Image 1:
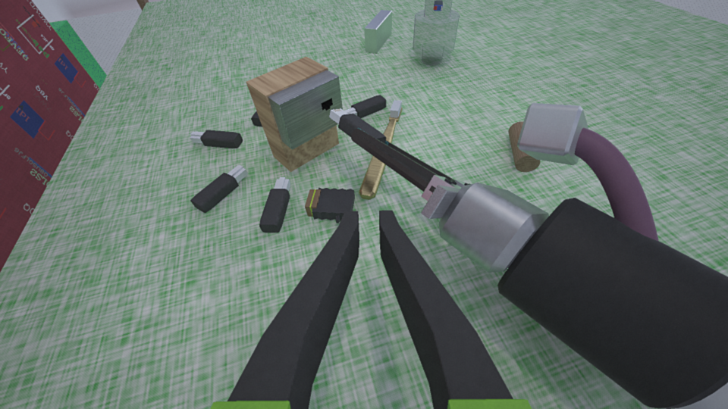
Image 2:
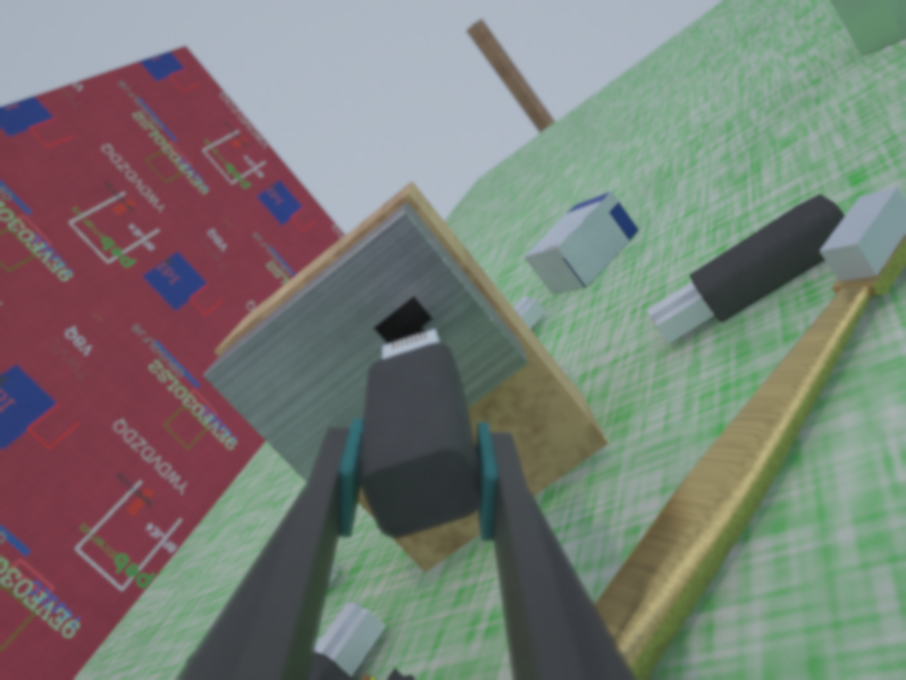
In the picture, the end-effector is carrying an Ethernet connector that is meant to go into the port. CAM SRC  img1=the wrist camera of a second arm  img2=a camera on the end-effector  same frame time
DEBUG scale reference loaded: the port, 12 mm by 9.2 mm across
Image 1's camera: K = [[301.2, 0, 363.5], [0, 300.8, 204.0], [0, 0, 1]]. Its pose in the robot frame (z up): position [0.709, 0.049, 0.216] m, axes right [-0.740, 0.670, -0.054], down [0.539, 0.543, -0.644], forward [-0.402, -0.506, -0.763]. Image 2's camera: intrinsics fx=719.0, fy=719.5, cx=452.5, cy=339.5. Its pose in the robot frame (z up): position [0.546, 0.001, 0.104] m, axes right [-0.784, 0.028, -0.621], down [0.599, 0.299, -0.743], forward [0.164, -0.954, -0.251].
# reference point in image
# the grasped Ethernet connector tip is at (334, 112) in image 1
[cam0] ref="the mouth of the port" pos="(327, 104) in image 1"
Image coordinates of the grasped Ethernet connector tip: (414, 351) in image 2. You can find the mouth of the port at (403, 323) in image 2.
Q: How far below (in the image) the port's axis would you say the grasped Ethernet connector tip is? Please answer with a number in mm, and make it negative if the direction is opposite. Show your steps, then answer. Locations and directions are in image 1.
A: Tip at (334, 112), port at (327, 104)
Gap along the axis ≈ 10.1 mm
Pushed straight in, it lands at (327, 108)
Its miss has a component of 3.2 px down in the image
Scale that way ≈ 1.16 px/mm
Offset = 3.2 / 1.16 = 2.8 mm
So: 2.8
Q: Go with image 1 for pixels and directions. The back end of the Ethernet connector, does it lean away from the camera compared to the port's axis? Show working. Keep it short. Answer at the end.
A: Tip at (334, 112)
20 mm back along its center line: (349, 123)
If it were straight, that would be at (349, 122)
The difference has a component of 0.8 px away from the camera
At about 0.8 px/mm, that's 0.8 / 0.8 = 1.0 mm
Its back end leans asin(1.0 / 20) = 3° that way, so its tip points towards the camera
So: Yes
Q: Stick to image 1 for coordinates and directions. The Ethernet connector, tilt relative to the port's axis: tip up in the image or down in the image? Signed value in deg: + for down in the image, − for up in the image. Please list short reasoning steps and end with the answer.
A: Tip at (334, 112)
20 mm back along its center line: (349, 123)
If it were straight, that would be at (349, 122)
The difference has a component of 1.2 px down in the image
At about 1.22 px/mm, that's 1.2 / 1.22 = 1.0 mm
Its back end leans asin(1.0 / 20) = 3° that way, so its tip points up in the image
So: -3
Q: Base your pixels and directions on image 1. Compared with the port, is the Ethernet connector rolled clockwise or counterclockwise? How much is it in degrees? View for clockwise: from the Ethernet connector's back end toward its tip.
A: Clockwise, 20°
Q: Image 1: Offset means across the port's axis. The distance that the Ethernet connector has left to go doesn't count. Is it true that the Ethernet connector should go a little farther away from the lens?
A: No
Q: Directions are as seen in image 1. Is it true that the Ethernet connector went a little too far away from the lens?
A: Yes
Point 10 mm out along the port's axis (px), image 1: (334, 108)
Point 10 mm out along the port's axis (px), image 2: (401, 336)
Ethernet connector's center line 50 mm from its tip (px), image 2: (420, 475)
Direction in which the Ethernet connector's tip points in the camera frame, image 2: [-0.07, -0.35, 0.93]
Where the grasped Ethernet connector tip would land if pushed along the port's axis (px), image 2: (415, 337)
